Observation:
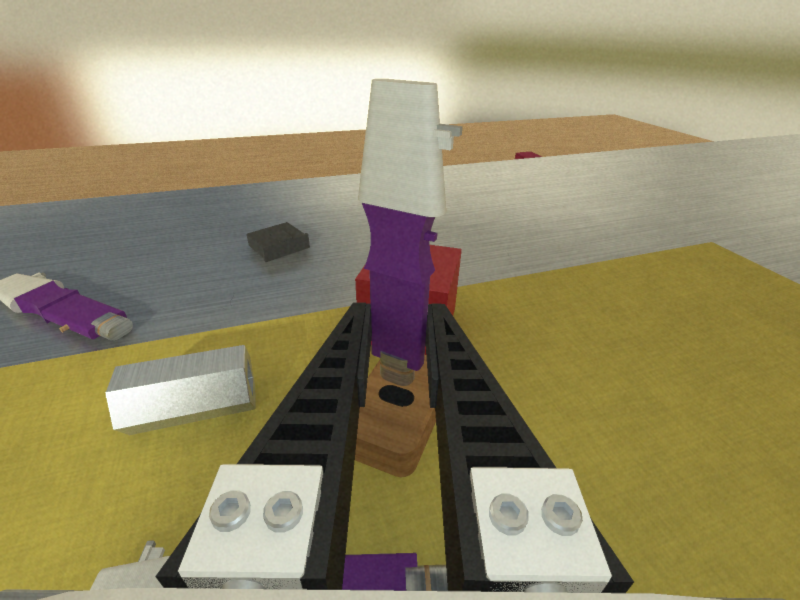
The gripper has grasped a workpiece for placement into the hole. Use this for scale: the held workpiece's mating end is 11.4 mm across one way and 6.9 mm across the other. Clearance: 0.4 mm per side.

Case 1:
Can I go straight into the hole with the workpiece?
Not yet. Roll the workpiece 4 degrees anticlockwise, as seen from its upper end. Then guide it straight in.

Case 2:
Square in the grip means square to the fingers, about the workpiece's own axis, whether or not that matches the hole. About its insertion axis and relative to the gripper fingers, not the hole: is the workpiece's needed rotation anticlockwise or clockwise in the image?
anticlockwise

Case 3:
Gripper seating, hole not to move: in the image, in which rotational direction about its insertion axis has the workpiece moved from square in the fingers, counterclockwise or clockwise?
Clockwise

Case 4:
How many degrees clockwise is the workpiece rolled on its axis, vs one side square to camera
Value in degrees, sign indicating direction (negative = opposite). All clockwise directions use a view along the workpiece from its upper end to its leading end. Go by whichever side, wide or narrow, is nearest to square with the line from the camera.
+26

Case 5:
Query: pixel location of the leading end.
(397, 376)

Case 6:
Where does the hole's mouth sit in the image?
(396, 395)

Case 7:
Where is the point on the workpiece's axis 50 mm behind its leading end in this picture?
(400, 232)

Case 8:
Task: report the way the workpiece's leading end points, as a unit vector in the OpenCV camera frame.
[-0.02, 0.83, 0.56]

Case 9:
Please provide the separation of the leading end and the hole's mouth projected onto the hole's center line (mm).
8.6 mm

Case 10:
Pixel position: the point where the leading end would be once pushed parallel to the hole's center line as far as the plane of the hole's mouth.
(396, 394)
